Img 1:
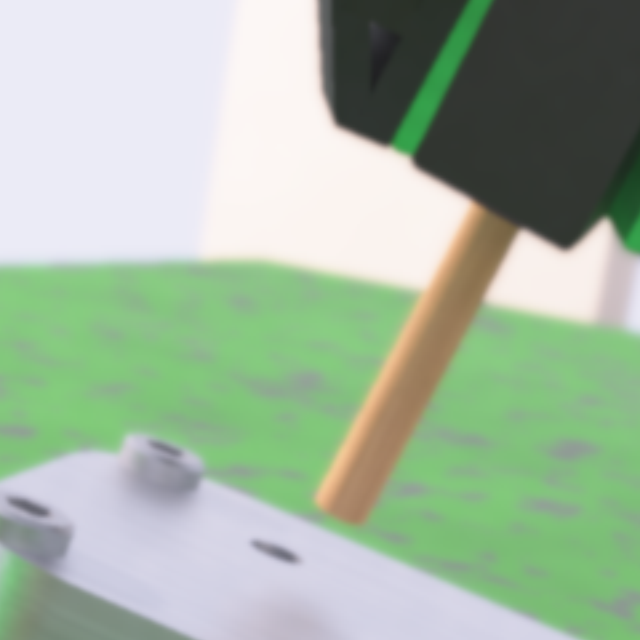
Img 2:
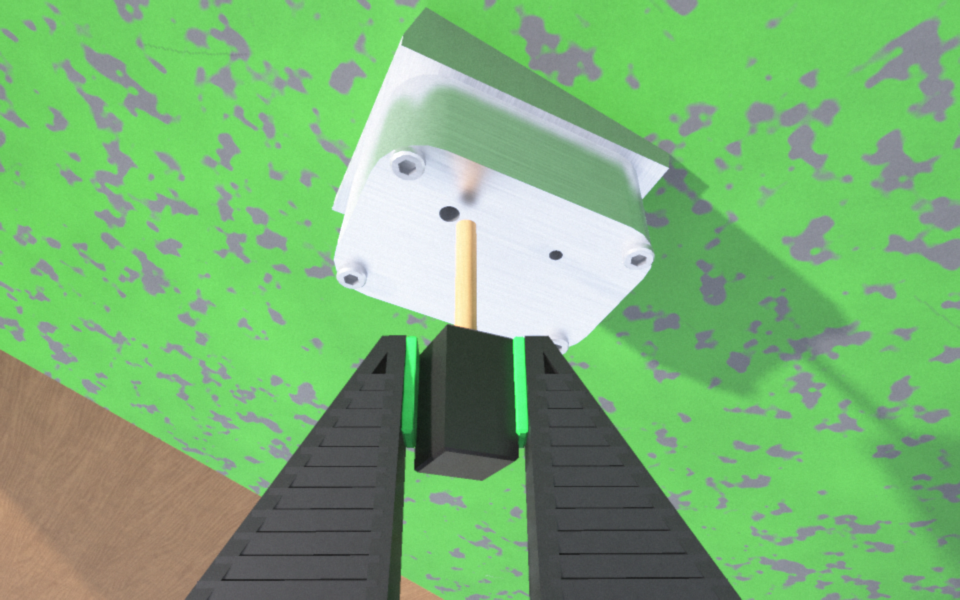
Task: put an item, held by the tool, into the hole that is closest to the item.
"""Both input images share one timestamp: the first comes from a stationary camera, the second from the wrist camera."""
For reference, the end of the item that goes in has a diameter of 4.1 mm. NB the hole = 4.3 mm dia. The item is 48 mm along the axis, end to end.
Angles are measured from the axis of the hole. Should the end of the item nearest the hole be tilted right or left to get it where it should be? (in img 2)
right
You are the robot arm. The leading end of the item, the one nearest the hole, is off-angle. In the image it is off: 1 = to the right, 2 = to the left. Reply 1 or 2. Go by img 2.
2
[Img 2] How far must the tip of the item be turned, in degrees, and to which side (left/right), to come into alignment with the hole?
3 degrees, right
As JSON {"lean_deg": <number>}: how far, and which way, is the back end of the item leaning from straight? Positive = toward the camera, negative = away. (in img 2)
{"lean_deg": -11}
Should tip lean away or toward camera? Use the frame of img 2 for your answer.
away
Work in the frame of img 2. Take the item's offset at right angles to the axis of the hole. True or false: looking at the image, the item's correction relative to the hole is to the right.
False
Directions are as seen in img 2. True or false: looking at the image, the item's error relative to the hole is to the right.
True
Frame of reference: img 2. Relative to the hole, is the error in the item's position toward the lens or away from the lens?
Toward the lens
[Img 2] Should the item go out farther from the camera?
Yes
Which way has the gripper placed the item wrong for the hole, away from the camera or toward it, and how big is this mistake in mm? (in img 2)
Toward the camera, 1.1 mm.
